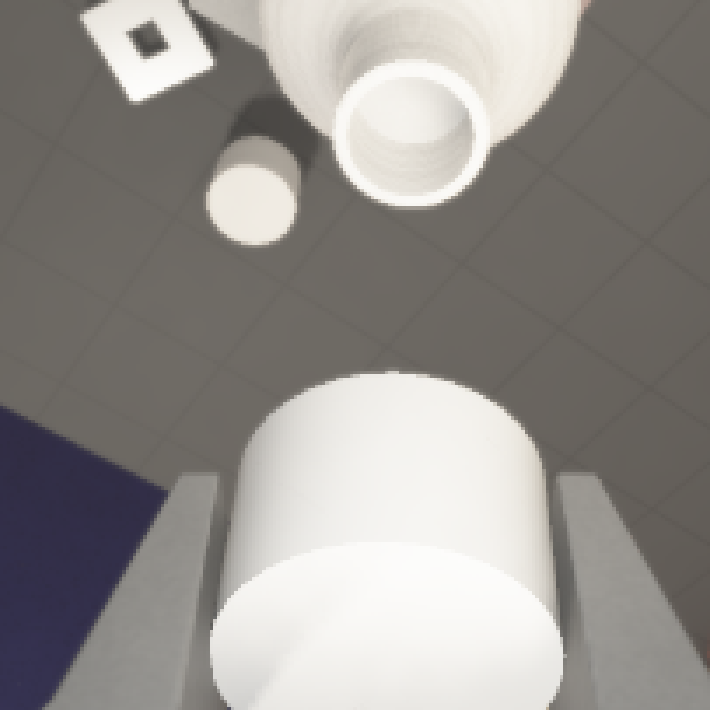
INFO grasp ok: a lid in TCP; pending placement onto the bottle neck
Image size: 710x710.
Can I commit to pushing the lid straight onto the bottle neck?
Yes. It's lined up and straight, so push it straight on.
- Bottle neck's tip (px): [410, 138]
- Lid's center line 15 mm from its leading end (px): [387, 627]
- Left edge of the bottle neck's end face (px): [332, 134]
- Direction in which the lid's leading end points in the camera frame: [0.02, -0.68, 0.74]
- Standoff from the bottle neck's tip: 66.3 mm
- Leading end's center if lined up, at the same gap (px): [391, 493]
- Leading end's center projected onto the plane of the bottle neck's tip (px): [410, 138]
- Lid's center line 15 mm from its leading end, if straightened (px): [384, 626]
